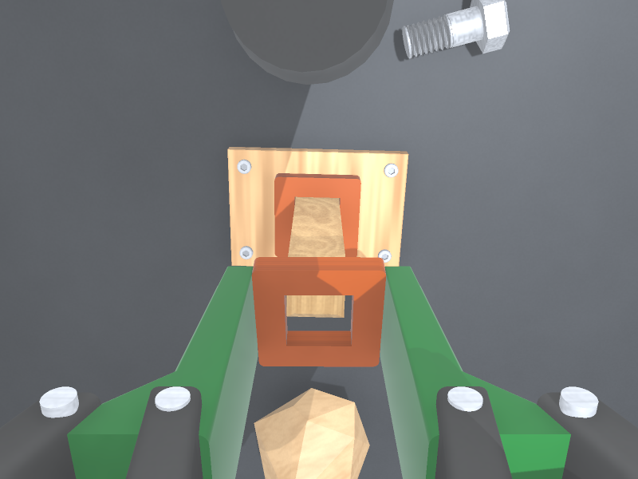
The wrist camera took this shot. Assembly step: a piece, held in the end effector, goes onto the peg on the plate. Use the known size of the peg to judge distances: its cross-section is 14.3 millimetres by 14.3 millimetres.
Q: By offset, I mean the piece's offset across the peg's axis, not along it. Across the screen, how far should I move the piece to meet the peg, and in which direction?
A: 0.7 mm to the left

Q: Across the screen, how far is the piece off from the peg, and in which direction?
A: 0.7 mm to the right

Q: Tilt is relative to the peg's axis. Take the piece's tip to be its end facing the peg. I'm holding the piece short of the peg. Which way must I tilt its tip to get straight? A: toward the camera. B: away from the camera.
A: B
